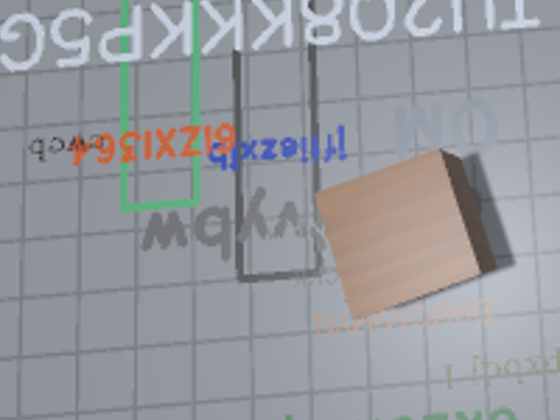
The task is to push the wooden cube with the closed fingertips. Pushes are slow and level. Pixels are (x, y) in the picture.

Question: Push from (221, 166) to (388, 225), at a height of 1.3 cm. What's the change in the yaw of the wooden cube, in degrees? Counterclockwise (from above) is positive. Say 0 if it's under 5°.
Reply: -13
